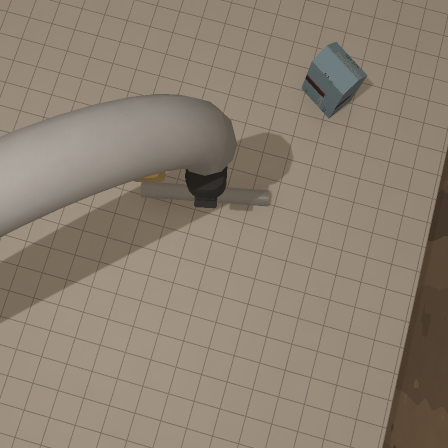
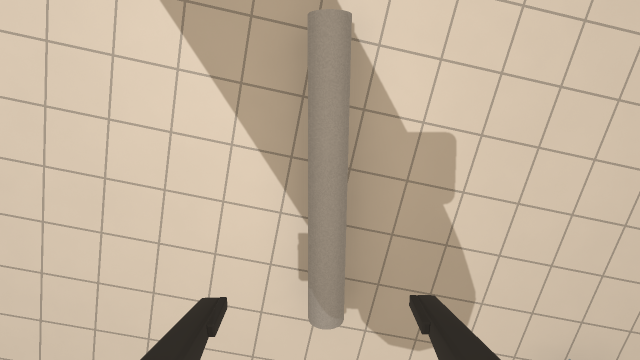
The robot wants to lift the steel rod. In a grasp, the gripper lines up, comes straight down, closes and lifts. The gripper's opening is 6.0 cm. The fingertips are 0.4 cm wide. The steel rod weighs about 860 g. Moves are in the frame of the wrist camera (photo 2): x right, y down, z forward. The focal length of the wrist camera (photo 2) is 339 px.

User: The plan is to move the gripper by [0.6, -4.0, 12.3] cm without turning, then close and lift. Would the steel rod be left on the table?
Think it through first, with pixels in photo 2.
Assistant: Open fingertips: [285, 180] and [371, 179]
Their height above the table: 0.3 cm
Way in: clear.
The fingers overlap it by 2.3 cm from their tips.
Width at the pads: 2.5 cm
Once gripped, the pads press on it head-on.
Weight: about 860 g
Center of mass: [327, 182], 0.2 cm horizontally from the middle of where it's gripped
The pads can hold that.
Answer: No.
